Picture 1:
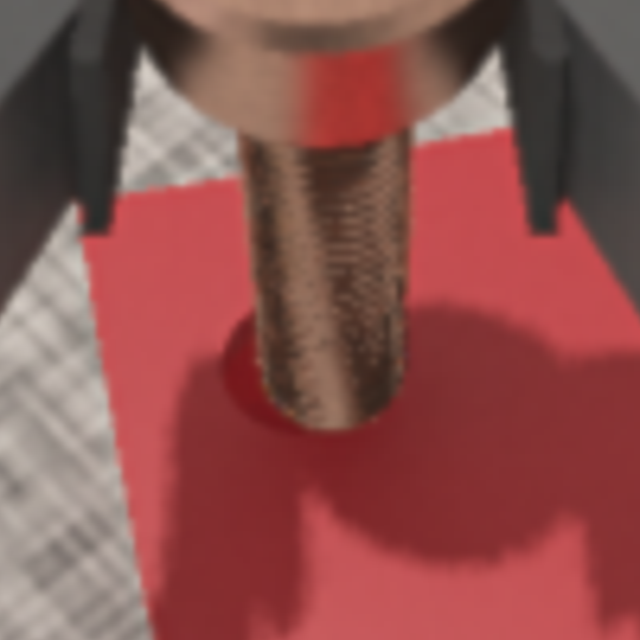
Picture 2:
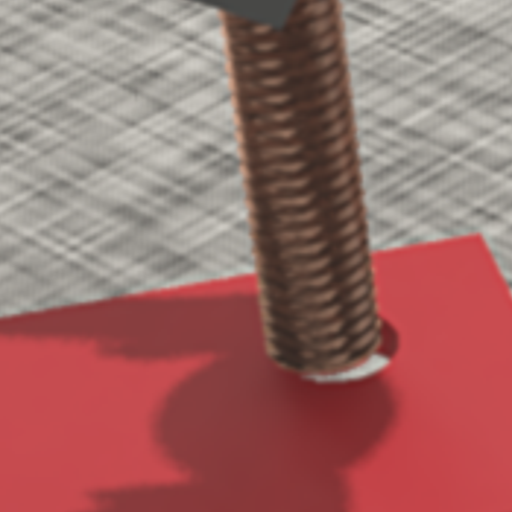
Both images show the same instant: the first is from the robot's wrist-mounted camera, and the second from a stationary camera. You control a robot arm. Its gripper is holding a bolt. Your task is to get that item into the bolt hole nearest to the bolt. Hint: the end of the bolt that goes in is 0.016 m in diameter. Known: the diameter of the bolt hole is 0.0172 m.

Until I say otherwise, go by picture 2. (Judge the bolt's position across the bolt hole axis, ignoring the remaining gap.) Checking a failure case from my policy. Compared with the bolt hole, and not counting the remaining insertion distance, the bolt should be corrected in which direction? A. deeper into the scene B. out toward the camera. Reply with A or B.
A

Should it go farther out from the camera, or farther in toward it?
Farther out from the camera, 4 mm.

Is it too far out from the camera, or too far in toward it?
Too far in toward the camera, 4 mm.

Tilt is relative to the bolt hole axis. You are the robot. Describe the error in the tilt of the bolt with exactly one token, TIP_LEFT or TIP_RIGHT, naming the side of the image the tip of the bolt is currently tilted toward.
TIP_RIGHT

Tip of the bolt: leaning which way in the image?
Right

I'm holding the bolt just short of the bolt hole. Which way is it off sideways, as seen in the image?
Left.

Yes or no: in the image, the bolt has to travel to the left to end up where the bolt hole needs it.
No

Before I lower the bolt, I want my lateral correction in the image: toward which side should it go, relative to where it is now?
The right.
